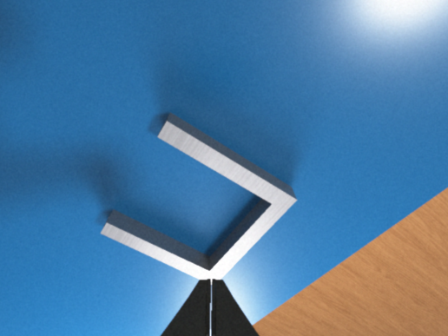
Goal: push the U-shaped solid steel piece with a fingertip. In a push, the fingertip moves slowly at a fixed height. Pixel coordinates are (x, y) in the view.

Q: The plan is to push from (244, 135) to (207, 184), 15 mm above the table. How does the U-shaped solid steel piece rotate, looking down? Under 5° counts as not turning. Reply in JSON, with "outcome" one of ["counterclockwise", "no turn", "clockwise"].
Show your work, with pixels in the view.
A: In the view, it goes mostly down.
The center of mass is at (209, 218).
The push's line passes left of the center of mass.
Pushing down, left of the center of mass, turns it counterclockwise.
Answer: {"outcome": "counterclockwise"}
